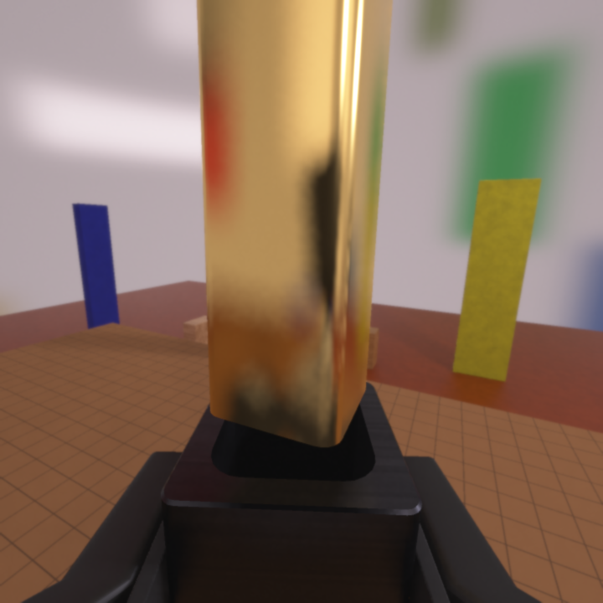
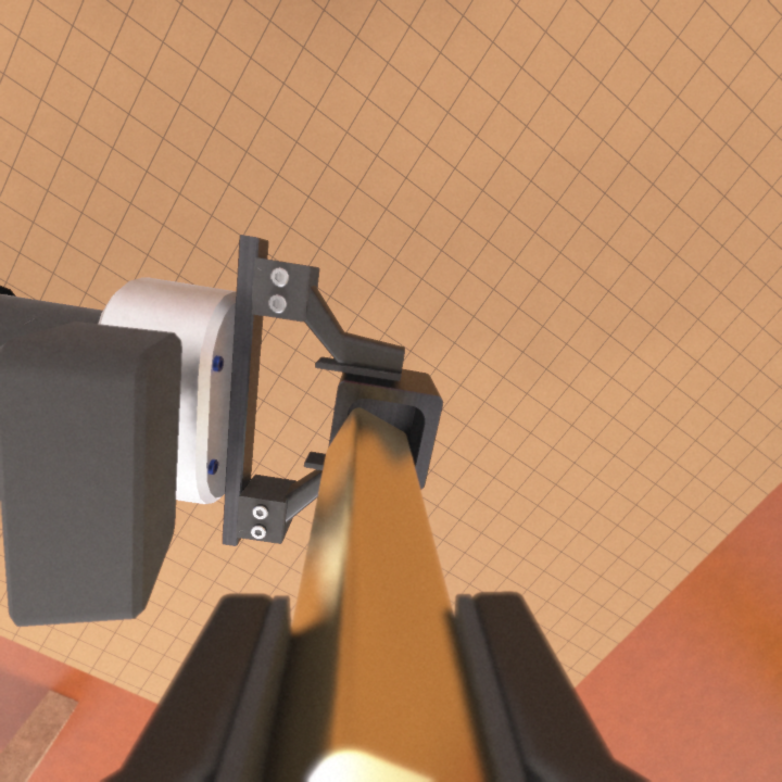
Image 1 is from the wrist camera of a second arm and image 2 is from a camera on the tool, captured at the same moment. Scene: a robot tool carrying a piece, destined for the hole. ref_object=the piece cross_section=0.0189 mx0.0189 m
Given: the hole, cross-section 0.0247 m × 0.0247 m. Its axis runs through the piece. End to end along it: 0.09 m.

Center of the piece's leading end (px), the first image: [293, 396]
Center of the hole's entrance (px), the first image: [294, 423]
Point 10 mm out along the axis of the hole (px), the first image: [296, 370]
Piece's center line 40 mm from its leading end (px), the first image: [300, 107]
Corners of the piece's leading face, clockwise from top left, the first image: [202, 412], [268, 363], [368, 383], [335, 452]
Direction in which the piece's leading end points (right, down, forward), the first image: [-0.02, 0.98, 0.19]
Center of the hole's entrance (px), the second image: [382, 438]
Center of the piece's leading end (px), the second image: [366, 445]
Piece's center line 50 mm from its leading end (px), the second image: [369, 557]
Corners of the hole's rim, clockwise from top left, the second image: [350, 395], [428, 408], [413, 478], [338, 467]
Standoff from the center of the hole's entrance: 8.2 mm
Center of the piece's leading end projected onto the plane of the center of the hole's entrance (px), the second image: [367, 435]
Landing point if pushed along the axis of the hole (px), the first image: [292, 443]
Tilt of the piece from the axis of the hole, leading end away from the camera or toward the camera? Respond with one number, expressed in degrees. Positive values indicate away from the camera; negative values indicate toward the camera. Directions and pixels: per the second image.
0
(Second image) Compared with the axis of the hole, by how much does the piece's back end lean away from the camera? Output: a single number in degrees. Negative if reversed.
0
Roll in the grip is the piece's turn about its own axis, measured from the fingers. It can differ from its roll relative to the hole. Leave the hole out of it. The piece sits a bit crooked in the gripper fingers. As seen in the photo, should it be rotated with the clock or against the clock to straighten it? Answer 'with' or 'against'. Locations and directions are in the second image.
against
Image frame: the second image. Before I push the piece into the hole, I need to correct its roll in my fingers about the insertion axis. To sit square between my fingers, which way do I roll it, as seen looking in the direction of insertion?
Counterclockwise
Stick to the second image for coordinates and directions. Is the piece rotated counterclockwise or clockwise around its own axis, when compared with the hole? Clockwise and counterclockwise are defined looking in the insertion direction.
Clockwise
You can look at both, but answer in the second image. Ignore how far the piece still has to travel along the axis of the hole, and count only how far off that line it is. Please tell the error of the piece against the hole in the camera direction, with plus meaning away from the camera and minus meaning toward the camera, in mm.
-1.0 mm
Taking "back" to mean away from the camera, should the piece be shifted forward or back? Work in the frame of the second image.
back
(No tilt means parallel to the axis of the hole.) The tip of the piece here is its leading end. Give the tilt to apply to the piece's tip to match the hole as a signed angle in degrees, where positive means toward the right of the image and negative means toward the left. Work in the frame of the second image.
+2°
